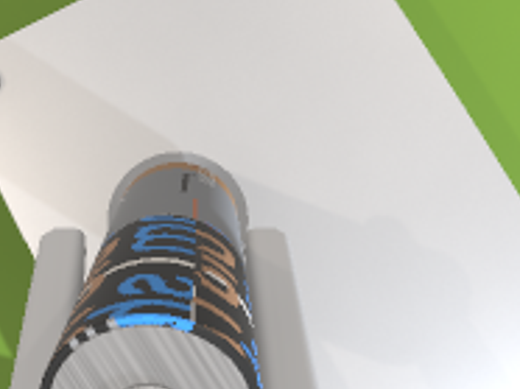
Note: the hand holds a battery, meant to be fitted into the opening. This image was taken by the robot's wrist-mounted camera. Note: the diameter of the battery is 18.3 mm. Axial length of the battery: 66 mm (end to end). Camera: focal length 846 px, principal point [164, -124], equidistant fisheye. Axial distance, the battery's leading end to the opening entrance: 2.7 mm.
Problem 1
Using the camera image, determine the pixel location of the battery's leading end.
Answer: [177, 218]
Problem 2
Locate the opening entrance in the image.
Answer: [177, 220]
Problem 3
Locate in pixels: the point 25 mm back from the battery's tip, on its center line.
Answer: [170, 268]
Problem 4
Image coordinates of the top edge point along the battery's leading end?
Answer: [176, 161]
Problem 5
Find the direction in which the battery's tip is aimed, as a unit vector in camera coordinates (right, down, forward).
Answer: [0.05, 0.14, 0.99]
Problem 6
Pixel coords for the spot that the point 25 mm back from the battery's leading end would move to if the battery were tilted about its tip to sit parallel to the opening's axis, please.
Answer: [177, 208]
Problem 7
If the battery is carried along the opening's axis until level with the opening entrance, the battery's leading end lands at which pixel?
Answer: [177, 219]
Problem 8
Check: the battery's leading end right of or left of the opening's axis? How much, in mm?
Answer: 0.0 mm
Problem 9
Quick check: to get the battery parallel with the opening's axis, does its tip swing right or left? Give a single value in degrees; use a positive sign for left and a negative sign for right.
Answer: 2
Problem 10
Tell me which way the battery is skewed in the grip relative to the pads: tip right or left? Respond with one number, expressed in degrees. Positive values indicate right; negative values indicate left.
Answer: 3
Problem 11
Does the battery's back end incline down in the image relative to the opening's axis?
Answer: Yes
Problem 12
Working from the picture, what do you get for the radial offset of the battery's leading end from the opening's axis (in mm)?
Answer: 0.1
